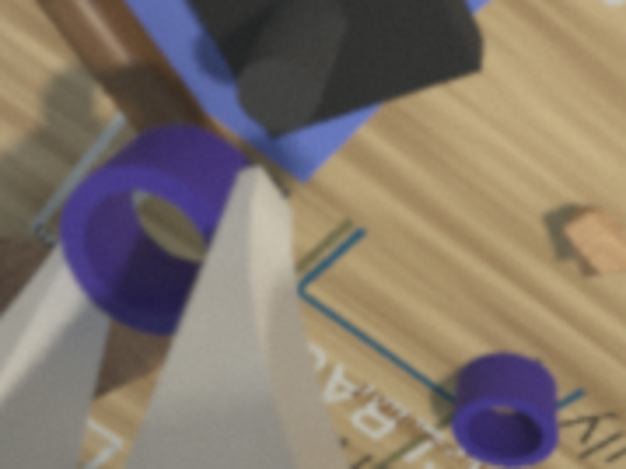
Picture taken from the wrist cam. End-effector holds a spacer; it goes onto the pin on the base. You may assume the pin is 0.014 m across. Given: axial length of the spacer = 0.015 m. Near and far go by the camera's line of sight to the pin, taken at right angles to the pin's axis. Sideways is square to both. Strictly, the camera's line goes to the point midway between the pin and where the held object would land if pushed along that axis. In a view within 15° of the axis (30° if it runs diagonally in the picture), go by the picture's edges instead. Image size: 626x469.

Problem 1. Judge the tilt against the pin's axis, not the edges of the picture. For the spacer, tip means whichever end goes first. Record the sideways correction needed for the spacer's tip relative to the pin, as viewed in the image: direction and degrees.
Left, 9°

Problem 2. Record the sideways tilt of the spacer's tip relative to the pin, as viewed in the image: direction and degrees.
Right, 9°

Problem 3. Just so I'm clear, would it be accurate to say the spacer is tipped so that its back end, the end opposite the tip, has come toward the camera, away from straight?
Yes

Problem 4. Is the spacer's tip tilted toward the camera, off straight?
No.

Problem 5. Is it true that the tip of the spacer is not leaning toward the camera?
Yes

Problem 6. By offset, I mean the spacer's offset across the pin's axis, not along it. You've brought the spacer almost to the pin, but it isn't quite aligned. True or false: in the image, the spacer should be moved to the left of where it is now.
False

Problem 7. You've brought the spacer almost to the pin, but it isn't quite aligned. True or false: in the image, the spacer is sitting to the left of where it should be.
True

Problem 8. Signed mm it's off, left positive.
4.8 mm

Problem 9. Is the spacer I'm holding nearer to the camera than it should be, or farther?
It's farther than it should be.

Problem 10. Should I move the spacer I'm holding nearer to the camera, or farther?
I should move it nearer.
